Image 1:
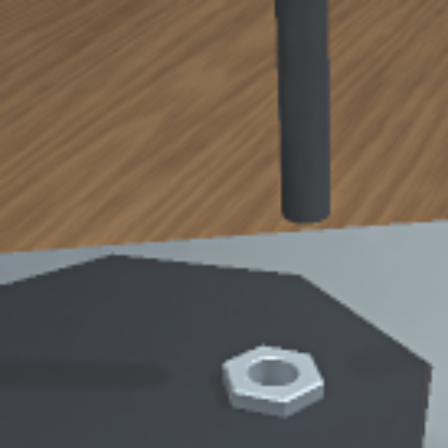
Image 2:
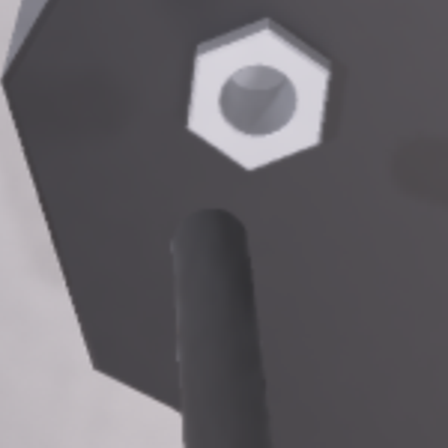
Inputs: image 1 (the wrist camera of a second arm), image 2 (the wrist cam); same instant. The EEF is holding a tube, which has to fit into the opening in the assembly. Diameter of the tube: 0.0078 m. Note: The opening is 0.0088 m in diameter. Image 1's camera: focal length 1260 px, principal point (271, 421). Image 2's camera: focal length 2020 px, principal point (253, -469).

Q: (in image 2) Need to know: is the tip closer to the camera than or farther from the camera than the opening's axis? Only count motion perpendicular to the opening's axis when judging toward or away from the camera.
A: Farther
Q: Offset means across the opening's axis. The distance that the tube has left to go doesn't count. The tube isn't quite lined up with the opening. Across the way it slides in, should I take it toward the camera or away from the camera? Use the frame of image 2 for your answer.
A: toward
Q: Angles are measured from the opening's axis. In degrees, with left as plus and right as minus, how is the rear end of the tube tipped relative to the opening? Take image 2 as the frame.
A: -4°
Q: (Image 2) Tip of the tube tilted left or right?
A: Left
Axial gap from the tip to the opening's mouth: 28.4 mm
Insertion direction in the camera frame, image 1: [-0.03, 0.82, 0.57]
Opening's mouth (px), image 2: (258, 102)
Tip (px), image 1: (306, 212)
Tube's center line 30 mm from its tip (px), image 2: (226, 428)
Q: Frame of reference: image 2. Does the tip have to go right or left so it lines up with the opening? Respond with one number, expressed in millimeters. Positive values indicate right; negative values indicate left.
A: 5.0
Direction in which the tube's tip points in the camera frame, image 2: [-0.07, -0.20, 0.98]
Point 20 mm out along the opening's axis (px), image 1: (276, 266)
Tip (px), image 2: (210, 243)
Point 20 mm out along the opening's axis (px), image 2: (259, 191)
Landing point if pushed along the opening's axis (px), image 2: (215, 110)
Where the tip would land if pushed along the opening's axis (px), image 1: (298, 363)
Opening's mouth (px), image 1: (272, 371)
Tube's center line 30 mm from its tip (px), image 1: (302, 25)
